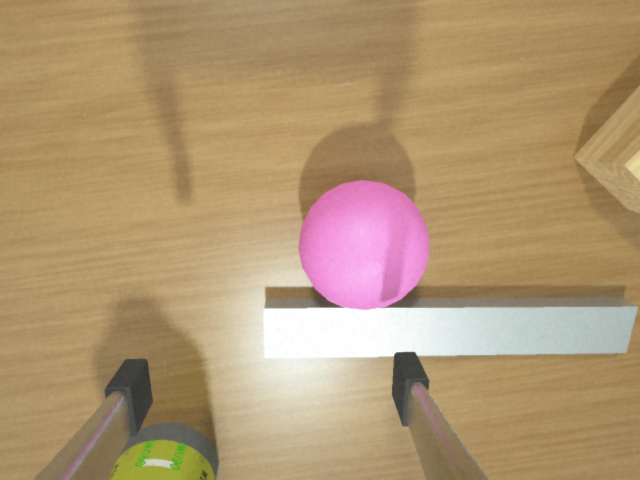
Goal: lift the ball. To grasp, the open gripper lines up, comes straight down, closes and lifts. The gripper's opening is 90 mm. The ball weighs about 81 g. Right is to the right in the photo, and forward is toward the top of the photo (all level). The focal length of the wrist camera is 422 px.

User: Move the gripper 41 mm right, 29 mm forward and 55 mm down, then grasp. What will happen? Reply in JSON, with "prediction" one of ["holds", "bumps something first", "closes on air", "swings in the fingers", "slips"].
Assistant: {"prediction": "holds"}

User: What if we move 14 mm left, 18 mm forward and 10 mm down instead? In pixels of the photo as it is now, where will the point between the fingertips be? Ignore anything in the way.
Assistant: [236, 323]

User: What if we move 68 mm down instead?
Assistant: [280, 299]
